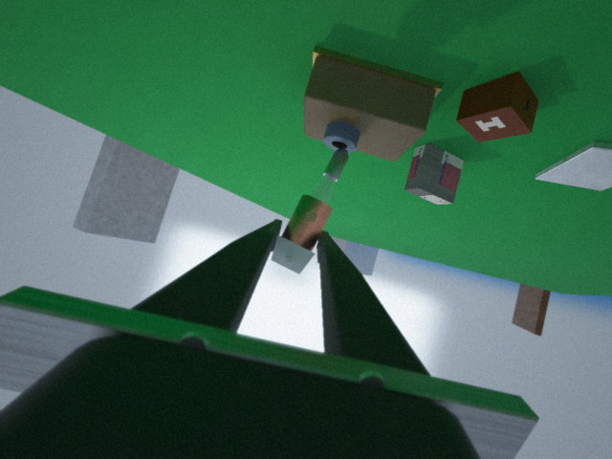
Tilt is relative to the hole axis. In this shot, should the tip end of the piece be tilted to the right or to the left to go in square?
It should be tilted to the left.
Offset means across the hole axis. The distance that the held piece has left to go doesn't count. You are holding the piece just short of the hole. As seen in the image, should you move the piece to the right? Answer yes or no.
No
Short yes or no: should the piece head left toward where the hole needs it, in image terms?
Yes
